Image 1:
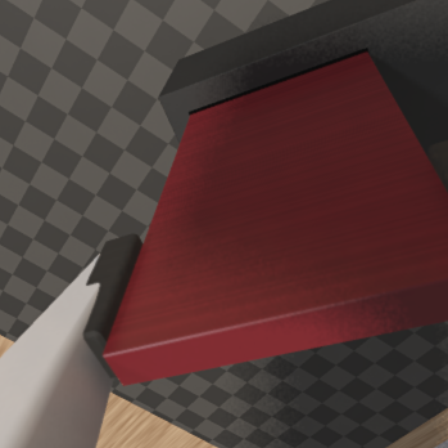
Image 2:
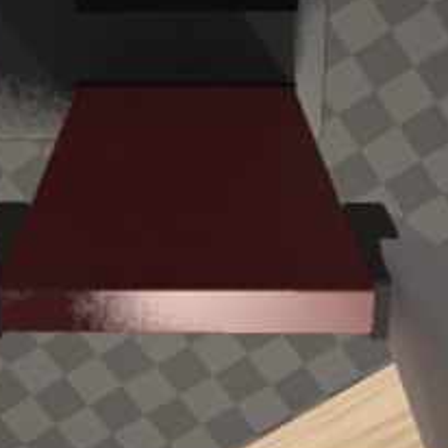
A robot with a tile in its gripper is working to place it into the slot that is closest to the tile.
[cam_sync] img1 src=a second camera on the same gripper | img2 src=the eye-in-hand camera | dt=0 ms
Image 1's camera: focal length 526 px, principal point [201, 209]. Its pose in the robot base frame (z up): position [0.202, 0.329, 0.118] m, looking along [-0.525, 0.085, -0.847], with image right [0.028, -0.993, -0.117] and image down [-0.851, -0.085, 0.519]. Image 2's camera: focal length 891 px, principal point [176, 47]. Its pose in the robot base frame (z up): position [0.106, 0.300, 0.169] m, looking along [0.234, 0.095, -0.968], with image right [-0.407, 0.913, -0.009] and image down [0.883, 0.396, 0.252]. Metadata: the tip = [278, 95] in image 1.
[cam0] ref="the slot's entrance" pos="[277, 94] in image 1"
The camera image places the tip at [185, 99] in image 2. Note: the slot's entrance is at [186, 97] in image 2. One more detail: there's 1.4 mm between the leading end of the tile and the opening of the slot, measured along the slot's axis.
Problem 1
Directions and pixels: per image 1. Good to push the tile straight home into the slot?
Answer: Yes. It's lined up and straight, so slide it straight in.
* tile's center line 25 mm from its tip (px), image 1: [278, 136]
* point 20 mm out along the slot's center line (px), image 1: [278, 124]
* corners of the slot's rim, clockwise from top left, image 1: [187, 111], [367, 47], [374, 74], [198, 135]
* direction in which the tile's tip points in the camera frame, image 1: [0.12, -0.52, 0.85]
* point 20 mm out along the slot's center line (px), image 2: [186, 129]
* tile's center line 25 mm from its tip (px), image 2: [185, 142]
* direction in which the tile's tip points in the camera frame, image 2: [0.01, -0.25, 0.97]
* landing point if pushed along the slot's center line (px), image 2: [185, 97]
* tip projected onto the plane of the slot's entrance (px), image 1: [278, 93]
